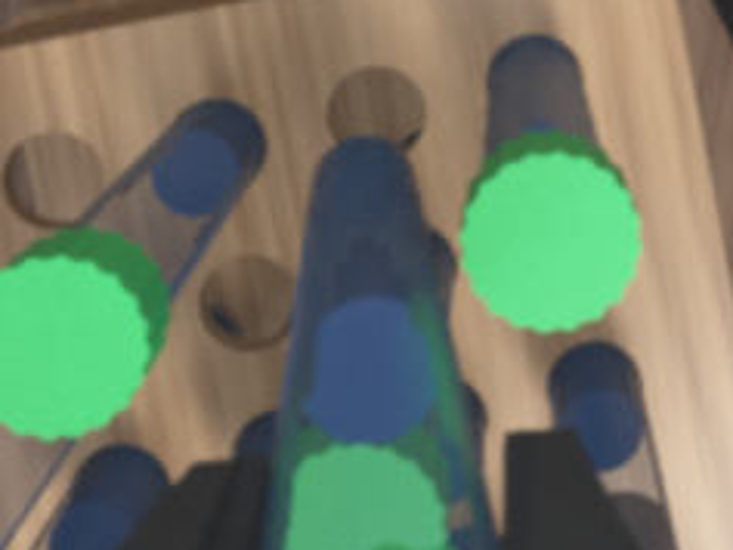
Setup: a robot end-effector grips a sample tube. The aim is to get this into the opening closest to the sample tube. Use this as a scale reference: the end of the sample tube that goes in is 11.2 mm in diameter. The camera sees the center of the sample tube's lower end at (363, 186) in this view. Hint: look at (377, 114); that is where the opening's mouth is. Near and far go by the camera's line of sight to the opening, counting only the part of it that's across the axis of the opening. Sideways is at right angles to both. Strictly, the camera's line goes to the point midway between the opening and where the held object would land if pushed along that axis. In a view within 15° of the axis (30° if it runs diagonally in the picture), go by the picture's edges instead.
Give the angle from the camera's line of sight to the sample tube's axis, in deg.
12
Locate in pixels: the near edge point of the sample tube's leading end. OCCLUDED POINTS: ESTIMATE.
(380, 141)
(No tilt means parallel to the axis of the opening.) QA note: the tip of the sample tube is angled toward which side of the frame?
Left
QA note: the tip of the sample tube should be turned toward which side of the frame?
Right
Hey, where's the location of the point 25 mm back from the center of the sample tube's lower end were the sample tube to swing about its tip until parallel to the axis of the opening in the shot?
(332, 273)
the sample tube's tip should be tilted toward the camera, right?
yes
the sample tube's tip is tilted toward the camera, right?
no
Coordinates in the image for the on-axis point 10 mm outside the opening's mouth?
(368, 137)
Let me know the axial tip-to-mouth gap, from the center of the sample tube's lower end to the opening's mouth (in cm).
1.46
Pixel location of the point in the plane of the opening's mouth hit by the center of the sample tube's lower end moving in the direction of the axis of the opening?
(377, 148)
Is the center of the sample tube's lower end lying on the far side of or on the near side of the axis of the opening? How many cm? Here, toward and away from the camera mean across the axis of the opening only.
0.38 cm to the far side
